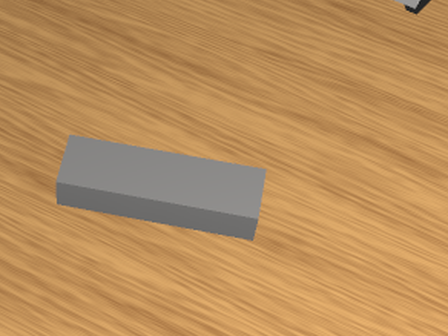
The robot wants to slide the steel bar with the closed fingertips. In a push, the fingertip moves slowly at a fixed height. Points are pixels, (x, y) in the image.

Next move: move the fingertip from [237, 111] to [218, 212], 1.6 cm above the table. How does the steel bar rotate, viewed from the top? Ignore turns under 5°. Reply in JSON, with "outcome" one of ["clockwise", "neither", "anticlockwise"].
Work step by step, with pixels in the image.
In the image, it goes mostly down.
The center of mass is at [160, 186].
The push's line passes right of the center of mass.
Pushing down, right of the center of mass, turns it clockwise.
Answer: {"outcome": "clockwise"}
